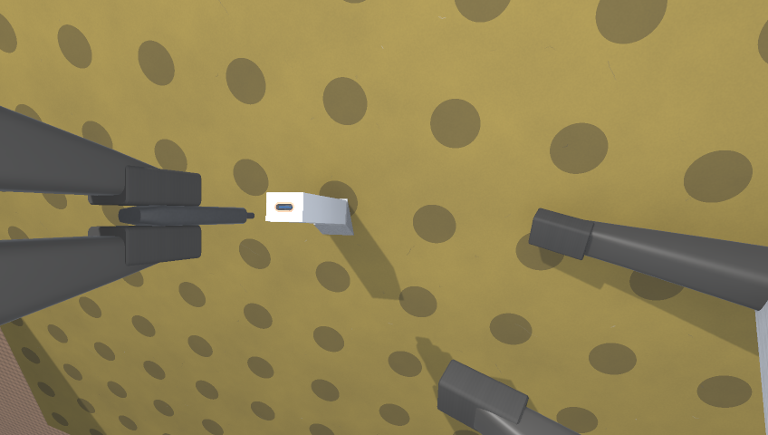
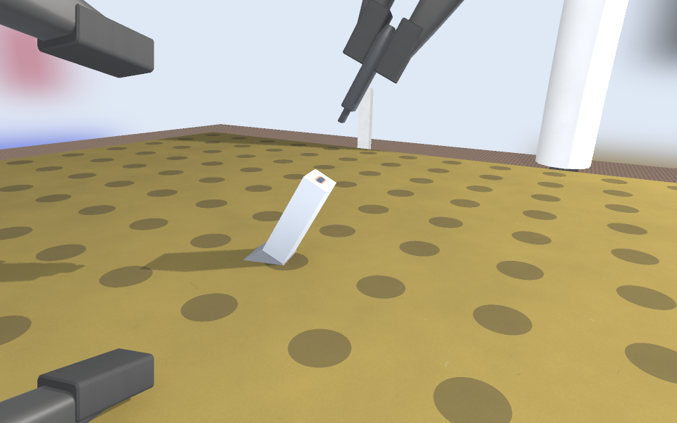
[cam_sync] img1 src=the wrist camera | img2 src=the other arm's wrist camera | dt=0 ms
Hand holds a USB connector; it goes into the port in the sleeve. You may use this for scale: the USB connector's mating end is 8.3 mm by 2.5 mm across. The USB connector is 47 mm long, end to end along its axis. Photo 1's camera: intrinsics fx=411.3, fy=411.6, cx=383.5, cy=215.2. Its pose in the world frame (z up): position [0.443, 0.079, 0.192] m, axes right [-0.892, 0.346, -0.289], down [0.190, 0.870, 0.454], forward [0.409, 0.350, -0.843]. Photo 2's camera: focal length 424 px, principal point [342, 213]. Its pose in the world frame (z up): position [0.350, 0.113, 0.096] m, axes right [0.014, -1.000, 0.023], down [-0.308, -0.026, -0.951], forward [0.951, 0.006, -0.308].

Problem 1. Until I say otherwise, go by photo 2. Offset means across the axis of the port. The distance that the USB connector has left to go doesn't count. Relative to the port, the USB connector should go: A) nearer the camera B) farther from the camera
B
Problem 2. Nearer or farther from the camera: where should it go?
farther
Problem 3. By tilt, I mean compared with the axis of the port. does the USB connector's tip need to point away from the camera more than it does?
yes
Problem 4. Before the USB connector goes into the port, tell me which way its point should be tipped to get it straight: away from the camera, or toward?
Away
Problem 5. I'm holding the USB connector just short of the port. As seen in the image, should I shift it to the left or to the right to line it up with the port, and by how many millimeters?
To the right, 6 mm
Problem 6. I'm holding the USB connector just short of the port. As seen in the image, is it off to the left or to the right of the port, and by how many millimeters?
To the left, 6 mm
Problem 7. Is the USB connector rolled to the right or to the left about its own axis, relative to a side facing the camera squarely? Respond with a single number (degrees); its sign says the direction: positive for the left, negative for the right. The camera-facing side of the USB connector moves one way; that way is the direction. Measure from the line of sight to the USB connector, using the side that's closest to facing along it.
9
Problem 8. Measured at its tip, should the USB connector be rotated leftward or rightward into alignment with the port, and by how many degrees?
Leftward, 2°
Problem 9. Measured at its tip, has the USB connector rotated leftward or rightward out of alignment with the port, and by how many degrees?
Rightward, 2°
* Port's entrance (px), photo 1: [284, 207]
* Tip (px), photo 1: [246, 215]
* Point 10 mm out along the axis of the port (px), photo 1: [271, 205]
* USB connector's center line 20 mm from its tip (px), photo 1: [205, 215]
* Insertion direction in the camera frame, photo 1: [0.32, 0.04, 0.95]
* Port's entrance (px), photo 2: [320, 179]
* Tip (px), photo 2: [341, 121]
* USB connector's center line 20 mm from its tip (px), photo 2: [361, 83]
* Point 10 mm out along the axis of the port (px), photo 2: [330, 163]
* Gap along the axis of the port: 31 mm
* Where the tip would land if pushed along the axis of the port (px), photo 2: [310, 175]
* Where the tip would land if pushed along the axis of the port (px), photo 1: [290, 218]
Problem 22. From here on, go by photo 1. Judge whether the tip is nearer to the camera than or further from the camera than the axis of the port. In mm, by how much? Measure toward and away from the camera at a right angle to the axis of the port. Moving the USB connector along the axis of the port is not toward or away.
Nearer, 3 mm
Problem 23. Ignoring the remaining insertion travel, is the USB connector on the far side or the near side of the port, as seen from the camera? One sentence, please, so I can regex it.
It is on the near side.
